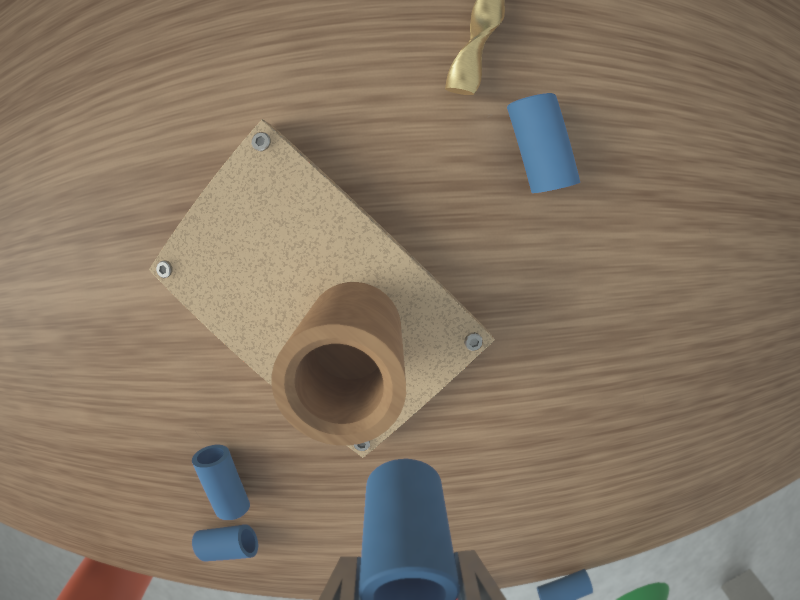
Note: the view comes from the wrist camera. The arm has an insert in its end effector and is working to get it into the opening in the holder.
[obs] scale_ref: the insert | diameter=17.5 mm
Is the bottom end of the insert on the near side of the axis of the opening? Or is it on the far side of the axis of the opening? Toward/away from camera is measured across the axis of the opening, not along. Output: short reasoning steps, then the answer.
Tip at [404, 487], opening at [337, 389]
Gap along the axis ≈ 8.4 mm
Pushed straight in, it lands at [402, 465]
Its miss has a component of 71.0 px to the far side
Scale that way ≈ 3.48 px/mm
Offset = 71.0 / 3.48 = 20.4 mm
So: far side

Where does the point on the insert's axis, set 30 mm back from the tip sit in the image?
[409, 593]

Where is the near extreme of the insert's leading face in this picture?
[407, 458]

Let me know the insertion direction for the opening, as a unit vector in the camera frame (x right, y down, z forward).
[-0.02, -0.25, 0.97]

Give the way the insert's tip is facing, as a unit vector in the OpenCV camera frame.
[-0.02, -0.25, 0.97]

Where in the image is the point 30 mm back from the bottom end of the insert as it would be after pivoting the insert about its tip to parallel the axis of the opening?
[409, 593]

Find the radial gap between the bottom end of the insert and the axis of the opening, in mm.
26.4 mm
